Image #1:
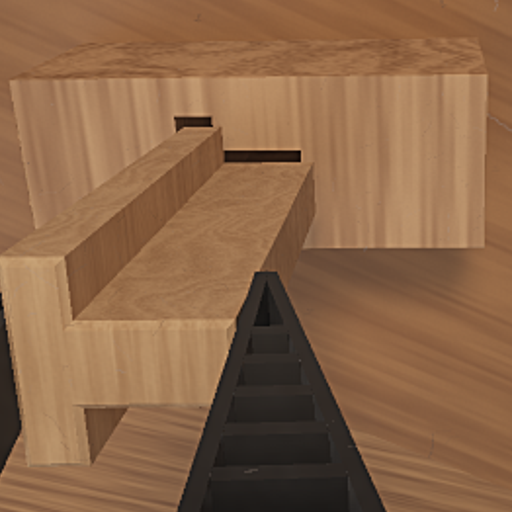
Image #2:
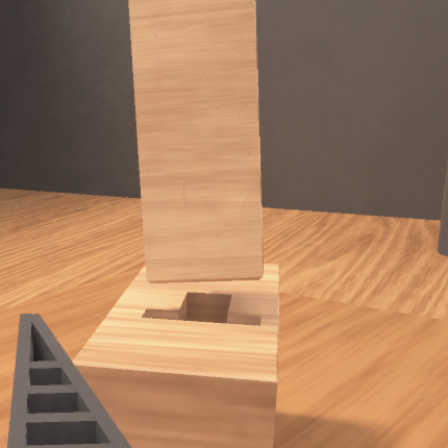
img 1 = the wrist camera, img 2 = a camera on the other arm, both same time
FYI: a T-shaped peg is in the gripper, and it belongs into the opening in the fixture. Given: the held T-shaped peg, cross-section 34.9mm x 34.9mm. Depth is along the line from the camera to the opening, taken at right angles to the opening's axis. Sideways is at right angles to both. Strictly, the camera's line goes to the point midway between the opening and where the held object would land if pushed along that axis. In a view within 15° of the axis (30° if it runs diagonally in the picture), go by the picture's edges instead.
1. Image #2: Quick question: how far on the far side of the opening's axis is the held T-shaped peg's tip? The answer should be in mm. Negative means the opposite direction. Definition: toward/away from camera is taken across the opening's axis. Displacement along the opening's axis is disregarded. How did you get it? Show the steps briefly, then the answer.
Image #2: tip at (208, 271), opening at (204, 306)
Image #1: tip at (252, 187), opening at (241, 175)
Let g be the gap along the axis, d the offset away from image #2's camera, and s the offset to the right in image #2
s ≈ 0.7 mm
In image #2 it looks 11.4 mm out along the axis: 0.97 g + 0.26 d = 11.4
In image #1 it looks 4.4 mm across the axis (right is positive): 0.78 d + 0.63 s = 4.4
Solving: g = 10.4 mm, d = 5.1 mm
Final answer: 5.1

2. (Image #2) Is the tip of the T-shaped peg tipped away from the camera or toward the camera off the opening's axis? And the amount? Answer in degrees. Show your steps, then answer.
If it were straight, the T-shaped peg would be seen about 77° from end-on
It's seen about 79° from end-on
Its tail end leans 79 - 77 = 2° away from the camera, so its tip points toward the camera
Final answer: 2° toward

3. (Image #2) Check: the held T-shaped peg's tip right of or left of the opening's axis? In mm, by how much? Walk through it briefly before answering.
Tip at (208, 271), opening at (204, 306)
Gap along the axis ≈ 10.4 mm
Pushed straight in, it lands at (207, 302)
Its miss has a component of 2.1 px right
Scale that way ≈ 3.14 px/mm
Offset = 2.1 / 3.14 = 0.7 mm
Final answer: 0.7 mm right

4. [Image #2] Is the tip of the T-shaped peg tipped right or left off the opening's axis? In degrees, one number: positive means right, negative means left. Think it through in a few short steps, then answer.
Tip at (208, 271)
50 mm back along its center line: (201, 112)
If it were straight, that would be at (216, 111)
The difference has a component of 14.9 px left
At about 3.3 px/mm, that's 14.9 / 3.3 = 4.5 mm
Its tail end leans asin(4.5 / 50) = 5° that way, so its tip points right
Final answer: 5

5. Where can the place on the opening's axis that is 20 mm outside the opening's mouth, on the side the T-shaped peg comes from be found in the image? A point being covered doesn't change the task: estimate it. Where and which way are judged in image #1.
(227, 197)

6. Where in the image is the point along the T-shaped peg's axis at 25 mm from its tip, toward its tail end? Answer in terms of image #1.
(237, 208)

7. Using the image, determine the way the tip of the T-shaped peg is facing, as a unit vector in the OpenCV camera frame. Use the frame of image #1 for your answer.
[0.01, -0.30, 0.95]

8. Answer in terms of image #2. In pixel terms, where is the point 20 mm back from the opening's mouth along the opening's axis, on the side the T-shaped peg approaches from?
(207, 245)

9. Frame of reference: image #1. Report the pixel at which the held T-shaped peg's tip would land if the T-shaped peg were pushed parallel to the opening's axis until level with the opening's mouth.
(258, 176)
